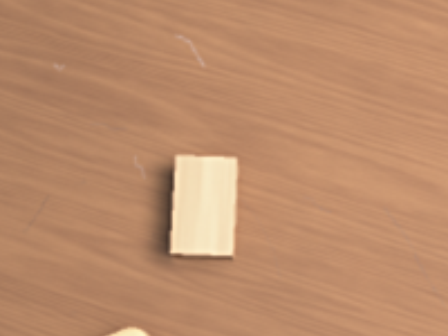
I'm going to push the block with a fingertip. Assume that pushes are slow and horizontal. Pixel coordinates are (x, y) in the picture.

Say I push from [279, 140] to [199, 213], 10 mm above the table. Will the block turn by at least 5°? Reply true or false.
true
